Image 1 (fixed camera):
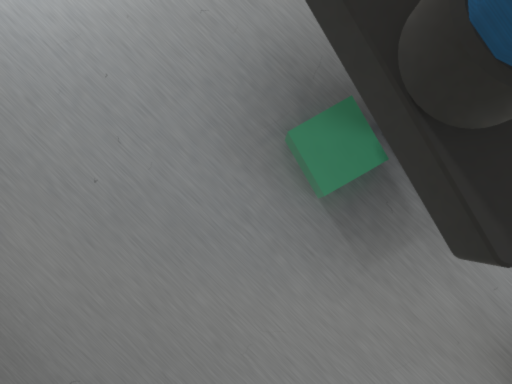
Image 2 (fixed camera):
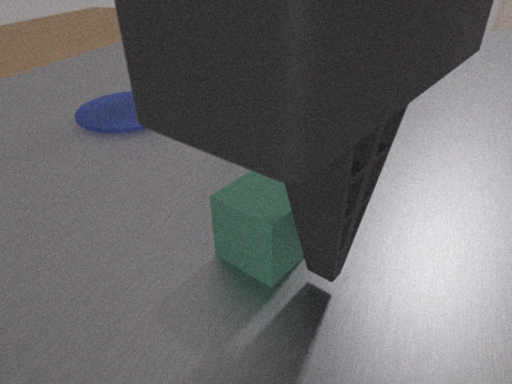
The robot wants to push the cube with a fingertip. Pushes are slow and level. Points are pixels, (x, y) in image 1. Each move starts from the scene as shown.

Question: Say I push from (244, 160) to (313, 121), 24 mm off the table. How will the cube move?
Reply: It slides, and turns clockwise by about 35° (seen from above).

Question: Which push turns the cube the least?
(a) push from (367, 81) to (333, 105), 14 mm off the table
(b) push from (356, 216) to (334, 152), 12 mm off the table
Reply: (b)

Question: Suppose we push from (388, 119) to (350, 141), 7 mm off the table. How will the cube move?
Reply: It slides along with almost no turn.

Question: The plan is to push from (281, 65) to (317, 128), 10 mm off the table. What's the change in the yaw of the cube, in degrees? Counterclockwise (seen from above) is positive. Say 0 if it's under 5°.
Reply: 0

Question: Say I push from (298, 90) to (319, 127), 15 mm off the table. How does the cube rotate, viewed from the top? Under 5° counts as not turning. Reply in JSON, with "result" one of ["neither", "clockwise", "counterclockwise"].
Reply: {"result": "neither"}

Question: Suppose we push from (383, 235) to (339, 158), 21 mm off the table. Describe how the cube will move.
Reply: It slides along with almost no turn.

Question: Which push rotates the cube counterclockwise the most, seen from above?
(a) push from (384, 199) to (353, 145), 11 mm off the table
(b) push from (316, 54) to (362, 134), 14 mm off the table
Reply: (a)

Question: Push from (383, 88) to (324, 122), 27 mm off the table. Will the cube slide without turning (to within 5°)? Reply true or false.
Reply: false

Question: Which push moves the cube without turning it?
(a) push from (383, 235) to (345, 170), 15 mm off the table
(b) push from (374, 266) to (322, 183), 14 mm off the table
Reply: (a)

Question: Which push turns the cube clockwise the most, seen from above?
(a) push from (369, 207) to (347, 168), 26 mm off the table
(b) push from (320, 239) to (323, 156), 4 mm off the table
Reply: (b)
